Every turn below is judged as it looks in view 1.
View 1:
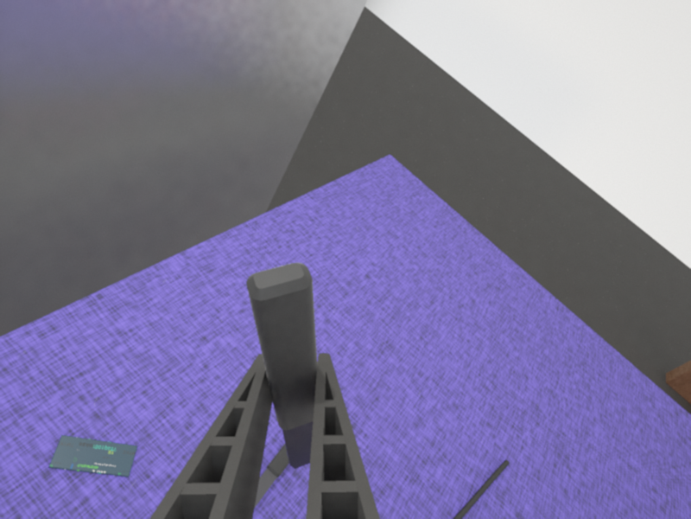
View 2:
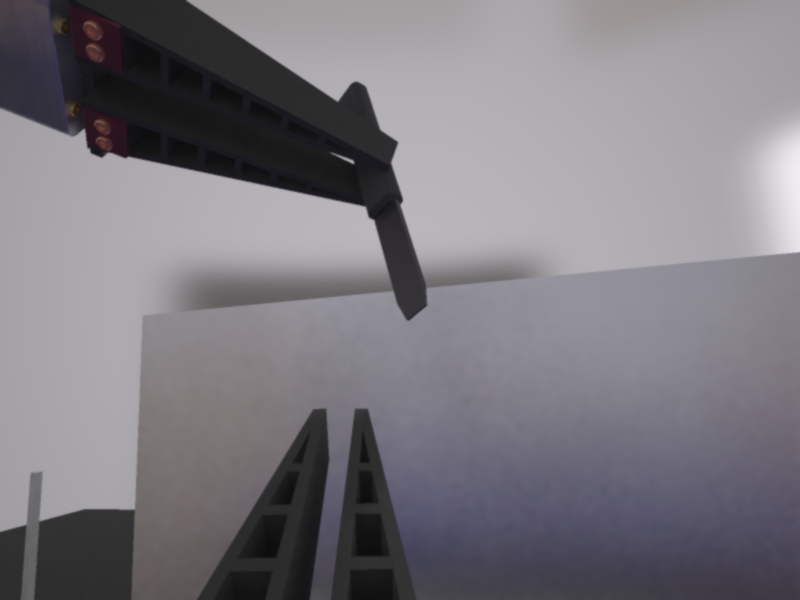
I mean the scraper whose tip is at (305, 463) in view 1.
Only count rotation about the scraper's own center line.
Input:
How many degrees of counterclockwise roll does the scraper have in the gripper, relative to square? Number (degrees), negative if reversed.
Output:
20
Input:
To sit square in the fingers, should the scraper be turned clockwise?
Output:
yes
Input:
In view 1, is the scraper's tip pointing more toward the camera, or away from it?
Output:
away
